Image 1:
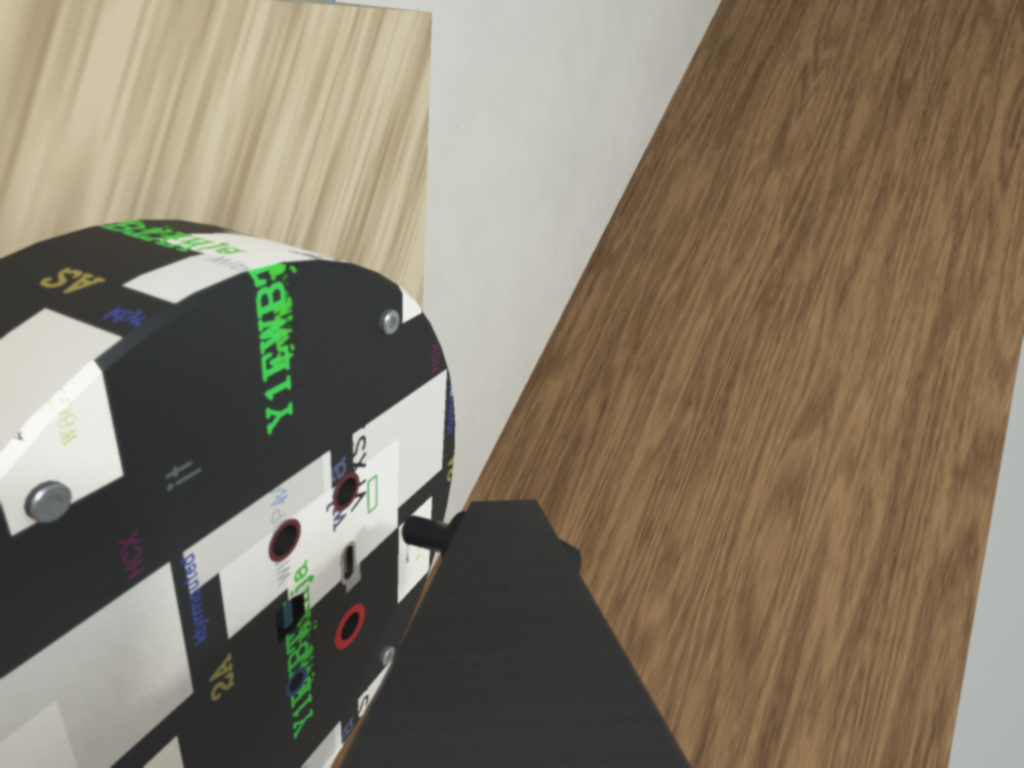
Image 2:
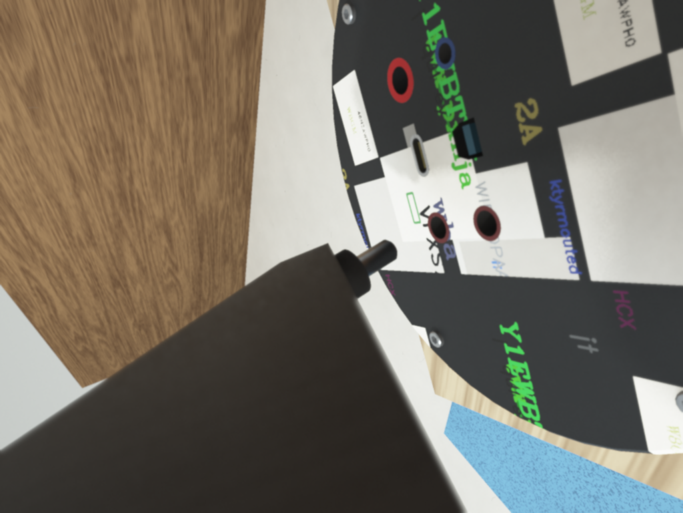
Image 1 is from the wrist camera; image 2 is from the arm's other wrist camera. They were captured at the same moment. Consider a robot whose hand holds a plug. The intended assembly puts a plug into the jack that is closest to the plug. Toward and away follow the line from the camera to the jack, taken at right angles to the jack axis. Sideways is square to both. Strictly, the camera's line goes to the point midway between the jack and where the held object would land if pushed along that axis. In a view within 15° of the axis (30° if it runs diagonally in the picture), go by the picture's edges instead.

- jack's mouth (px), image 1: (346, 491)
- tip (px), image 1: (407, 528)
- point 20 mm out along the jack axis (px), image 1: (431, 527)
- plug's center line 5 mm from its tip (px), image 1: (429, 534)
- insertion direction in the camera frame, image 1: [-0.89, -0.28, 0.36]
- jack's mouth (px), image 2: (438, 227)
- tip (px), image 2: (392, 248)
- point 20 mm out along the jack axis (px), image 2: (373, 251)
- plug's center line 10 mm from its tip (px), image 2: (358, 268)
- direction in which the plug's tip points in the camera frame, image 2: [0.80, -0.47, 0.38]
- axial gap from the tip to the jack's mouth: 17 mm
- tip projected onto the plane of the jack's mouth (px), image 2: (446, 227)
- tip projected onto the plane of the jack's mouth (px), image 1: (336, 498)

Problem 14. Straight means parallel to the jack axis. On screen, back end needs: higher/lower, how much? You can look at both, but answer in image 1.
Lower, 8°

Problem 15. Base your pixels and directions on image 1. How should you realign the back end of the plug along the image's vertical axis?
Tilt it down

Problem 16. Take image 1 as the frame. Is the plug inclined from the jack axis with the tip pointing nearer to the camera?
no

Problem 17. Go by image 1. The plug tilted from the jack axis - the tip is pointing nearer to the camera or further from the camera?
further

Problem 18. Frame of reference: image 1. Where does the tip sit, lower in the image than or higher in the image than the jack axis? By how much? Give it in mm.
lower, 2 mm

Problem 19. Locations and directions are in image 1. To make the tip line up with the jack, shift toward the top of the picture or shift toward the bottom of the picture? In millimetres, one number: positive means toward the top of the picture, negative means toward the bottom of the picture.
2
